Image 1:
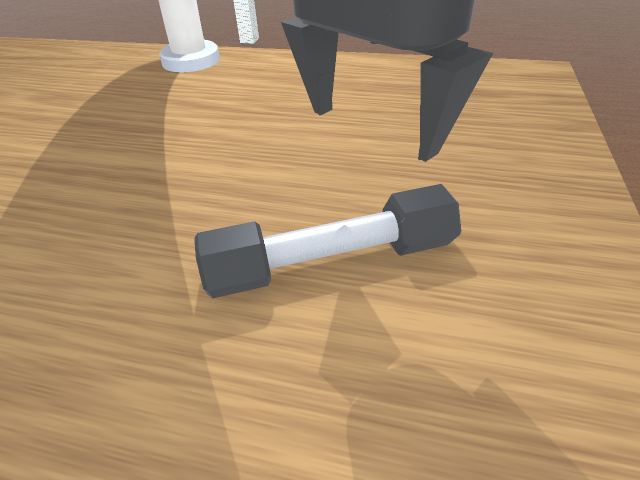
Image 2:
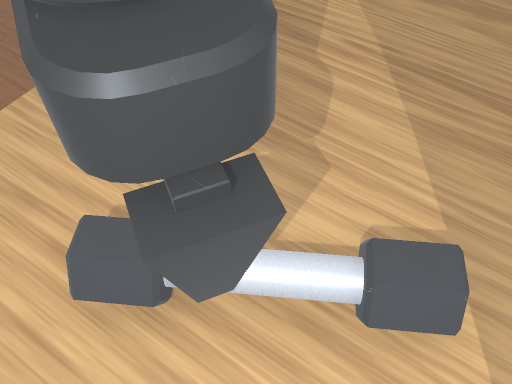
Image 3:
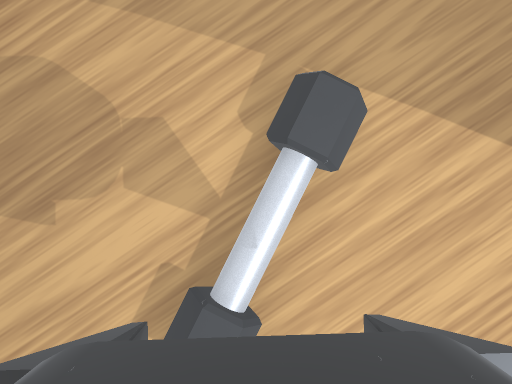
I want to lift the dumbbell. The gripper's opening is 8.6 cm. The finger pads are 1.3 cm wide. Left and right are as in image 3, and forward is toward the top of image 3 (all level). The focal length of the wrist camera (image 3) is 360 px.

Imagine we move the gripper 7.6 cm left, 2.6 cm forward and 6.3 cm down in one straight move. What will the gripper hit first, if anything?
Nothing

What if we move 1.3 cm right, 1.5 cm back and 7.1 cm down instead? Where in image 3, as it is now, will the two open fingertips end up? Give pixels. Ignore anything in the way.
(205, 314) and (349, 310)
